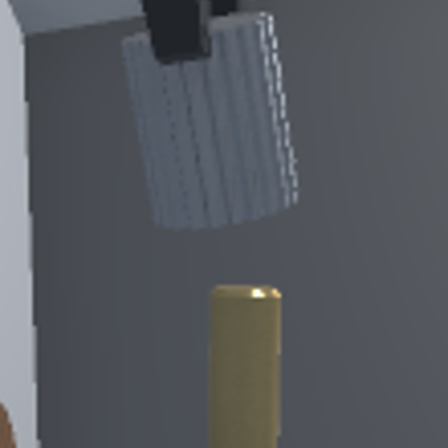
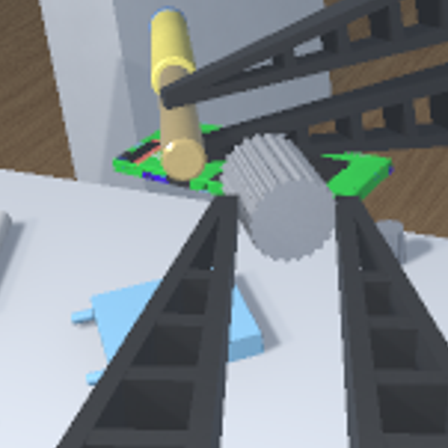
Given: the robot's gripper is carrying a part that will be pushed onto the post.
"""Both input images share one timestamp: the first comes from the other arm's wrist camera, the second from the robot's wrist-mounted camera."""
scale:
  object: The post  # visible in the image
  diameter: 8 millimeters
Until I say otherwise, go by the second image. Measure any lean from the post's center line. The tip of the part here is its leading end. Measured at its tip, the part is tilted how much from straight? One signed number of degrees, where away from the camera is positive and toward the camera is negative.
-10°
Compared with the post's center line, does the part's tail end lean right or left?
Right
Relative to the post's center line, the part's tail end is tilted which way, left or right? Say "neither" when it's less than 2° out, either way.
Right
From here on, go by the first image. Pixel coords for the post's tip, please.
(245, 287)
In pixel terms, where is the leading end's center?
(226, 208)
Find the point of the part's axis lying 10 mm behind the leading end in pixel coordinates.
(210, 109)
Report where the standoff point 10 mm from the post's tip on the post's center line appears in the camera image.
(247, 196)
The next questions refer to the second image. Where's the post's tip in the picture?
(184, 161)
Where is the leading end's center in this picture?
(262, 172)
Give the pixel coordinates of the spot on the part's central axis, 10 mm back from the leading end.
(279, 198)
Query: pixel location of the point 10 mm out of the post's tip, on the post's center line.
(185, 177)
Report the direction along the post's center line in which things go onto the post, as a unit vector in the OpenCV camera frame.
[-0.10, -0.30, 0.95]
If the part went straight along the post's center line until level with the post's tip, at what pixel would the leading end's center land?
(256, 157)
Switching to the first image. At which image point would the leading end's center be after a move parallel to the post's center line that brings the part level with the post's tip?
(225, 302)
